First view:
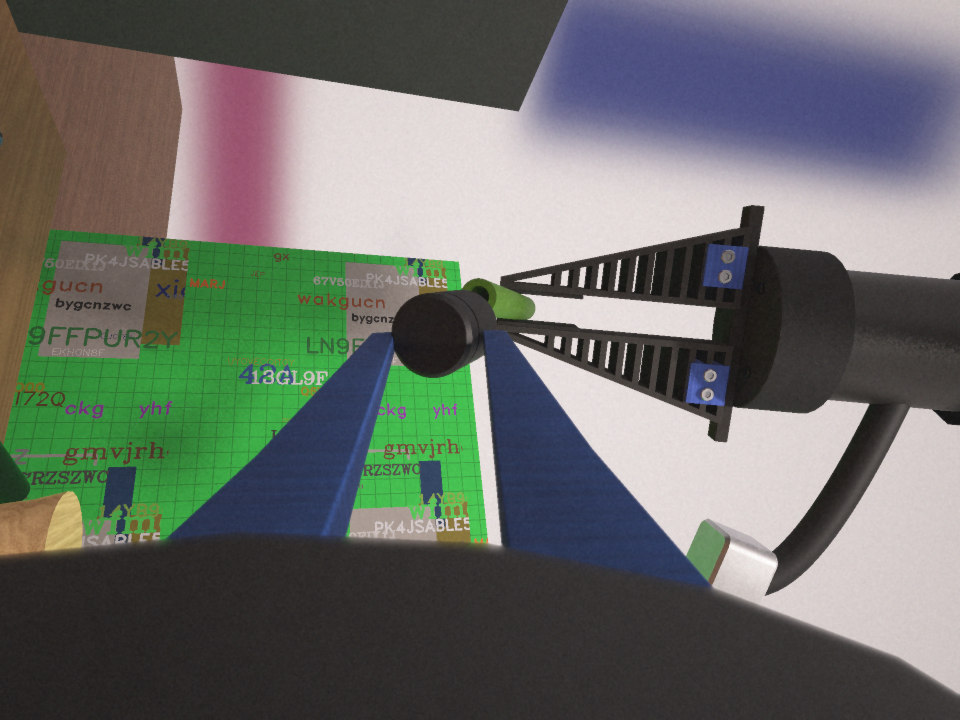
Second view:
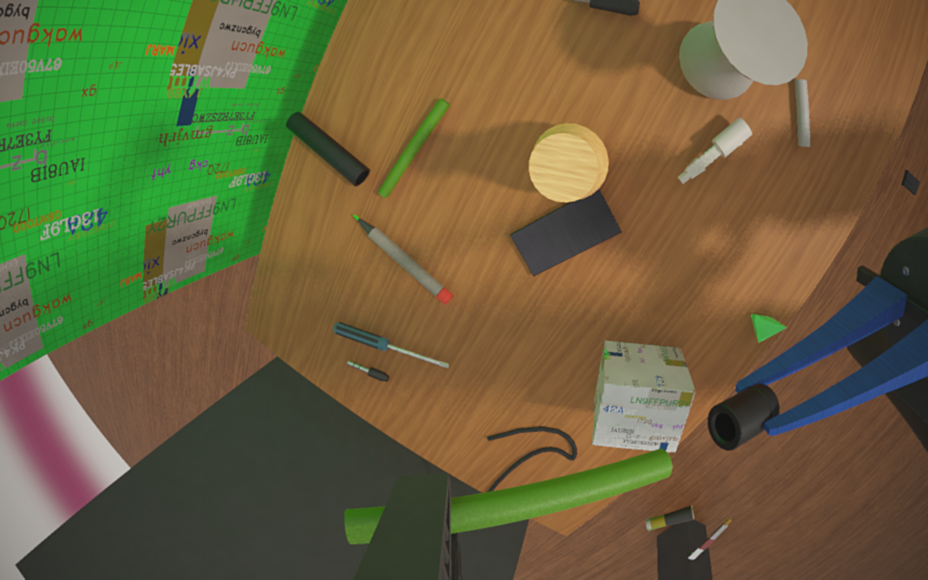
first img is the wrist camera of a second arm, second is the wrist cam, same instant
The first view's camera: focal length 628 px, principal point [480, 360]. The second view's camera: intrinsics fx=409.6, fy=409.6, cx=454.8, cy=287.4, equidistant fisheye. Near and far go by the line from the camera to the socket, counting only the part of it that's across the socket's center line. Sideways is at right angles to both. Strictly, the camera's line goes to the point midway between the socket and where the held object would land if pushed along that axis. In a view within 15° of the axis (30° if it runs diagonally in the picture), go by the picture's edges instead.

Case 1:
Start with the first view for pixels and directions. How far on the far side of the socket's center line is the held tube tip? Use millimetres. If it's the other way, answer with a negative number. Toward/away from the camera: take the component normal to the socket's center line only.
0.9

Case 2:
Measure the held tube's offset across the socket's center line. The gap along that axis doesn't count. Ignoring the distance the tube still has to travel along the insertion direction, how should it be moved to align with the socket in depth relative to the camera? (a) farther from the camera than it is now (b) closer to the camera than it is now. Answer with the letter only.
b

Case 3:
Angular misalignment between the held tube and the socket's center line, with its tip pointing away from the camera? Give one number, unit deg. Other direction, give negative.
-4

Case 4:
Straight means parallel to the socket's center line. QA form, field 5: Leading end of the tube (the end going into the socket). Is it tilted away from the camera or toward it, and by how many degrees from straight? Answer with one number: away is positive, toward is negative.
-4°

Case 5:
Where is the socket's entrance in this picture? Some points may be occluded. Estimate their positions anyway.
[461, 326]

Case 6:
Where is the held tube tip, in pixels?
[478, 296]

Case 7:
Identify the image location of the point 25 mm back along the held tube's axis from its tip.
[492, 300]

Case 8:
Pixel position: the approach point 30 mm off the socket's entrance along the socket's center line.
[488, 317]

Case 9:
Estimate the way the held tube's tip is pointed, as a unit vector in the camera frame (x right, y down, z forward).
[-0.20, 0.05, -0.98]

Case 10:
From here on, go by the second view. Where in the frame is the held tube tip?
[662, 463]

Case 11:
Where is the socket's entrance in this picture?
[723, 428]

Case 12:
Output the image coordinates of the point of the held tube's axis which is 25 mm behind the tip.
[603, 482]

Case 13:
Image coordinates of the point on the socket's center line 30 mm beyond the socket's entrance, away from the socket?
[663, 458]

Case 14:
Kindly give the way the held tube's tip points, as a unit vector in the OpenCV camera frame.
[0.98, -0.09, 0.16]

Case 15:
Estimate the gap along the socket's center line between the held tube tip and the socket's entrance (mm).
26.7

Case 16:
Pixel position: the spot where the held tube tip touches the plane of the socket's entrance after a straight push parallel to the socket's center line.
[714, 436]

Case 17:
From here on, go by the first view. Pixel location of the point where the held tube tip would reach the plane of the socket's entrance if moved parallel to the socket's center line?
[452, 301]
